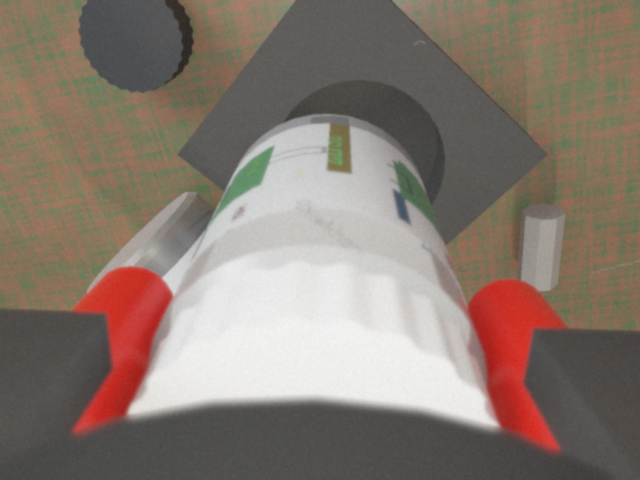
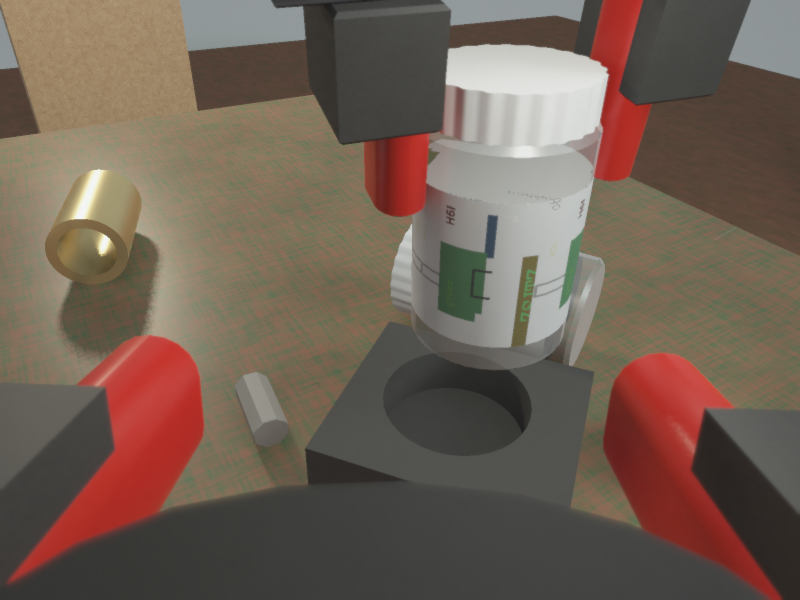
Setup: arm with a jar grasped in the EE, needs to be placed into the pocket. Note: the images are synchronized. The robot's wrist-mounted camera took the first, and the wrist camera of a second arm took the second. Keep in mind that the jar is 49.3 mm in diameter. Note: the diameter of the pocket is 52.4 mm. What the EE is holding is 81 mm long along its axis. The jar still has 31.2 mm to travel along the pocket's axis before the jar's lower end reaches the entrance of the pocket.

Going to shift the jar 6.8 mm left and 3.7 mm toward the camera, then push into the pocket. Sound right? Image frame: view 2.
Yes. It's already straight, so go ahead.
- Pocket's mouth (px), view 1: (357, 167)
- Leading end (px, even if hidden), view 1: (326, 207)
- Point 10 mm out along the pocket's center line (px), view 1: (357, 179)
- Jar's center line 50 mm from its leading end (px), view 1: (320, 323)
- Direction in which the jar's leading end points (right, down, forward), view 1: [0.03, -0.46, 0.89]
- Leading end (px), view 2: (486, 324)
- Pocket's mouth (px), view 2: (457, 398)
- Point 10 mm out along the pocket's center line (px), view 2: (459, 377)
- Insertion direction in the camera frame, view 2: [-0.03, 0.82, 0.58]
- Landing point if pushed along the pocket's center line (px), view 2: (476, 394)
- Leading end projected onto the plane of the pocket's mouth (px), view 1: (332, 166)
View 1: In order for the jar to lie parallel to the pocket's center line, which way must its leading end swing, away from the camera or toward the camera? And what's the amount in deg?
0°
